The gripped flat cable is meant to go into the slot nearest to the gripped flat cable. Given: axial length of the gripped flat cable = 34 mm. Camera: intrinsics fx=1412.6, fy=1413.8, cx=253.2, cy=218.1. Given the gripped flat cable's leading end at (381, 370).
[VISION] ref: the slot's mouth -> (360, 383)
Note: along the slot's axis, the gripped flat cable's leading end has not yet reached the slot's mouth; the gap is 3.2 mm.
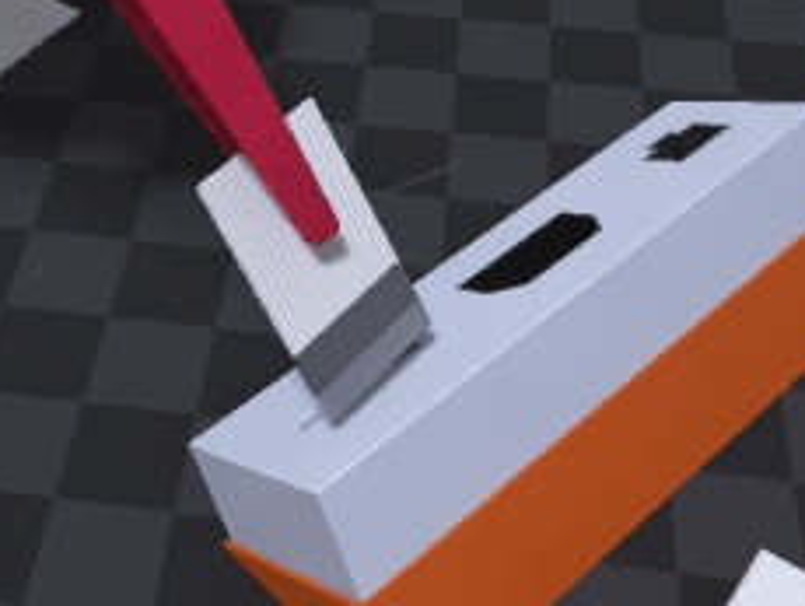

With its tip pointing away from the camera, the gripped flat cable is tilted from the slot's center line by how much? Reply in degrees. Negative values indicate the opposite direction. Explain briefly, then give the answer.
Tip at (381, 370)
10 mm back along its center line: (346, 306)
If it were straight, that would be at (355, 303)
The difference has a component of 0.5 px away from the camera
At about 3.14 px/mm, that's 0.5 / 3.14 = 0.2 mm
Its rear end leans asin(0.2 / 10) = 1° that way, so its tip points toward the camera
Final answer: -1

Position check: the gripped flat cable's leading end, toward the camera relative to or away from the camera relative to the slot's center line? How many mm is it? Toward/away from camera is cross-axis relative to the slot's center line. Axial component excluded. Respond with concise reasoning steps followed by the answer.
Tip at (381, 370), slot at (360, 383)
Gap along the axis ≈ 3.2 mm
Pushed straight in, it lands at (389, 391)
Its miss has a component of 18.6 px toward the camera
Scale that way ≈ 3.47 px/mm
Offset = 18.6 / 3.47 = 5.4 mm
Final answer: toward, 5.4 mm

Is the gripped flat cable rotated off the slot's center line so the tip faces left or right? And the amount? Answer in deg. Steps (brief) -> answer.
Tip at (381, 370)
10 mm back along its center line: (346, 306)
If it were straight, that would be at (355, 303)
The difference has a component of 9.8 px left
At about 7.98 px/mm, that's 9.8 / 7.98 = 1.2 mm
Its rear end leans asin(1.2 / 10) = 7° that way, so its tip points right
Final answer: right, 7°

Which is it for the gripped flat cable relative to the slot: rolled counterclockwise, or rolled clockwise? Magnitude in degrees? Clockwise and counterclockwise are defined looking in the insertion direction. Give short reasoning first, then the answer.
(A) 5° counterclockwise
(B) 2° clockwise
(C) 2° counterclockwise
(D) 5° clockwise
Across its tip, its midline runs from (330, 421) to (430, 322)
Matched to the slot, that would run from (326, 420) to (434, 323)
So it's rolled about 5° counterclockwise
Final answer: A

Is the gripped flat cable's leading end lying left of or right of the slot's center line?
right

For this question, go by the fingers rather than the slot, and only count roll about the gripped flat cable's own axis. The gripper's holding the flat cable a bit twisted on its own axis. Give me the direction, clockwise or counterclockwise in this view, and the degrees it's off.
Counterclockwise, 22°

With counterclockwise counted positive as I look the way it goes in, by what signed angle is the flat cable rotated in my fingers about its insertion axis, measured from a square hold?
22°

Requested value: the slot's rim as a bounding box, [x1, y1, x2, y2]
[294, 340, 422, 429]

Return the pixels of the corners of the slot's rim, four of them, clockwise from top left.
(294, 426), (412, 340), (422, 342), (304, 429)

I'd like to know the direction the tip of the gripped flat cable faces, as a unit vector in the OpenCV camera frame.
[0.47, 0.83, 0.29]

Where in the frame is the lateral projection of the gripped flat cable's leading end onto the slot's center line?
(352, 362)
